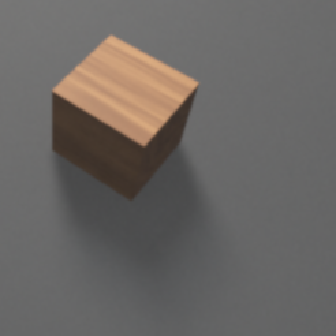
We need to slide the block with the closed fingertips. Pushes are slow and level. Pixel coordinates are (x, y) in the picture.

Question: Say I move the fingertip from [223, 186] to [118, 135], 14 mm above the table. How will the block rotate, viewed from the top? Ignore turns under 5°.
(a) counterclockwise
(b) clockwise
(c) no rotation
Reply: b

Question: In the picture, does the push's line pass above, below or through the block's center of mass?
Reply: Below it

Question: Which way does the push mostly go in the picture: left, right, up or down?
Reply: left
